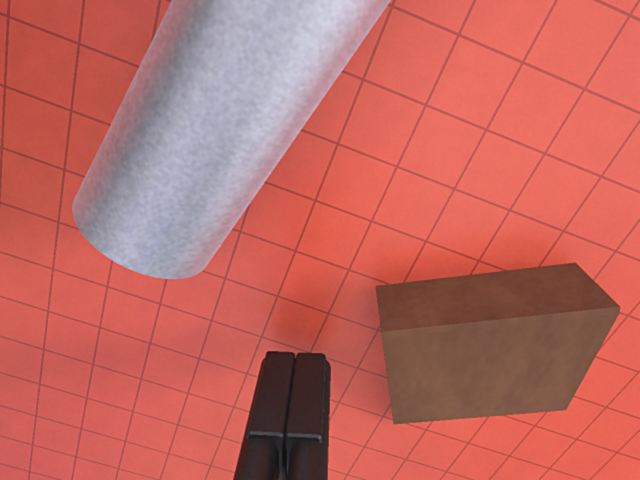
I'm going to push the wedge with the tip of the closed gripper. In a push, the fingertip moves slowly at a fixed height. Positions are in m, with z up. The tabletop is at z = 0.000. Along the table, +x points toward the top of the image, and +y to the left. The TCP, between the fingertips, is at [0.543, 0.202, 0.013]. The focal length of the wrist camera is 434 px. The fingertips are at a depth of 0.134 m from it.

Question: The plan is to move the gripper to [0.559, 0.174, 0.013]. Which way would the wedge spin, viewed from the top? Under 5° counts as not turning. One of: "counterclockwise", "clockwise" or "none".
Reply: clockwise

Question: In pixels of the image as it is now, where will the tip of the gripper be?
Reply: [391, 338]

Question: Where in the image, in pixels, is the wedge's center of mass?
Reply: [481, 346]
